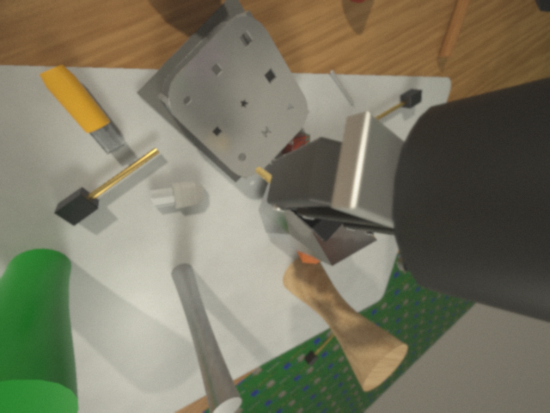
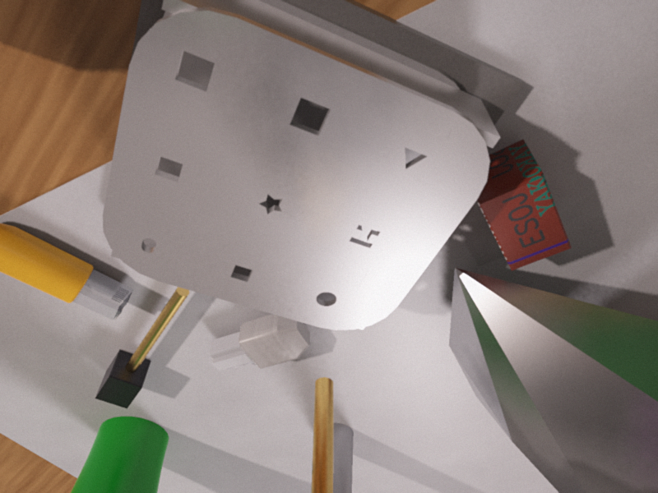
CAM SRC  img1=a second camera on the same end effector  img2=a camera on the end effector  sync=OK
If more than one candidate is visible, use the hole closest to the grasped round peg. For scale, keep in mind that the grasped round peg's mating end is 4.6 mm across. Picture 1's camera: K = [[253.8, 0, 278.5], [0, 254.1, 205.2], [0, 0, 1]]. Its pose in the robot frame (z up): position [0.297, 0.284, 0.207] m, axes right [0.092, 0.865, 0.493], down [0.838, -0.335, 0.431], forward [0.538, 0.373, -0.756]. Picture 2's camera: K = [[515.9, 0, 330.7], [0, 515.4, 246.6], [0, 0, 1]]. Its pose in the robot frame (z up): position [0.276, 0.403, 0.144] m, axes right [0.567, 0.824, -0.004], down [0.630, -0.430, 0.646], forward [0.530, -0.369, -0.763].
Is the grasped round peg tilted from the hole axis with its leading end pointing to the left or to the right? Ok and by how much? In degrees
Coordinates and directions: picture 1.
0°
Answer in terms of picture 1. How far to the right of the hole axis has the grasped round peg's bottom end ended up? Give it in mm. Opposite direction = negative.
-0.3
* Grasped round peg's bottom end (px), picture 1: (258,170)
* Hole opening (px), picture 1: (242,157)
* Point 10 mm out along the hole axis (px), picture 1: (247,161)
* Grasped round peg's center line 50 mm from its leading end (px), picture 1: (302,204)
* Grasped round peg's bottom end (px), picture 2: (324,382)
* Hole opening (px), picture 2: (326,299)
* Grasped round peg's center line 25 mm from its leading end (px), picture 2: (322,483)
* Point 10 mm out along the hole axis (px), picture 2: (326,325)
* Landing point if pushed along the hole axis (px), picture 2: (325,300)
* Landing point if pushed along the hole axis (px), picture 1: (241,157)
